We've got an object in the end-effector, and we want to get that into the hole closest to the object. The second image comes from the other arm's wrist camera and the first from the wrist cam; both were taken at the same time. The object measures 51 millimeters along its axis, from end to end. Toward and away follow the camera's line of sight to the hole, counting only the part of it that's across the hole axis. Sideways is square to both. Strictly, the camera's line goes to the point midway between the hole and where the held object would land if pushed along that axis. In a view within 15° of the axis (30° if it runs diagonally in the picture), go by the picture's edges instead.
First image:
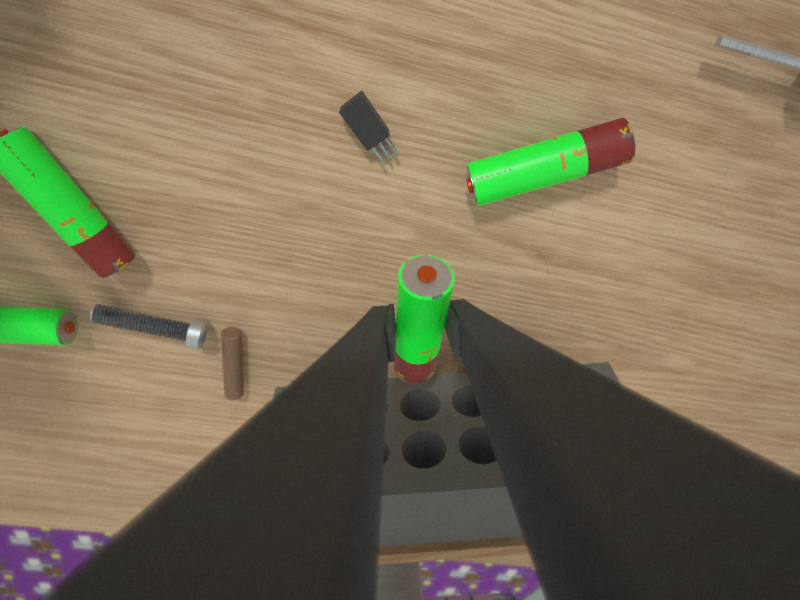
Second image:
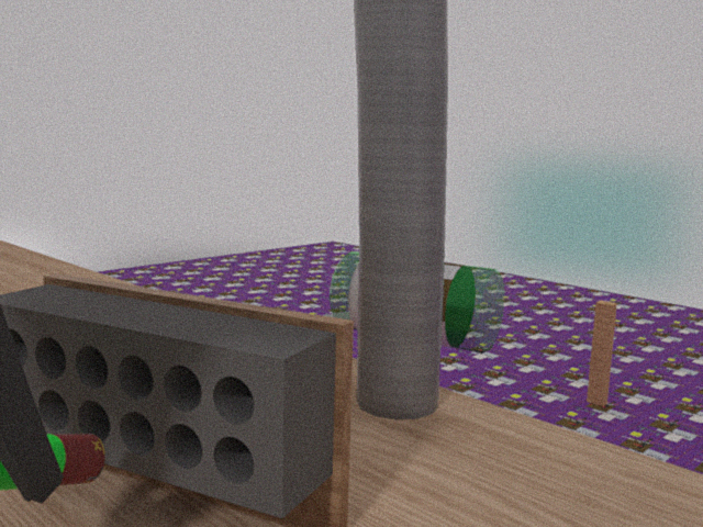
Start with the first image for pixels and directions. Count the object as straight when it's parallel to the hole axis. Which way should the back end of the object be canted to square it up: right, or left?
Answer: It should be canted left.

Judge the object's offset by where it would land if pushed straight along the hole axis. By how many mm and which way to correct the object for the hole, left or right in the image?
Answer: 0.9 mm right

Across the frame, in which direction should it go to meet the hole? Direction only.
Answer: right

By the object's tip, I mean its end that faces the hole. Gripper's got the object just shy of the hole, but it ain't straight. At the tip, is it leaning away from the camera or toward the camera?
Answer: Away

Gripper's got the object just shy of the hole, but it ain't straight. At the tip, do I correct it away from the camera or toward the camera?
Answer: Toward
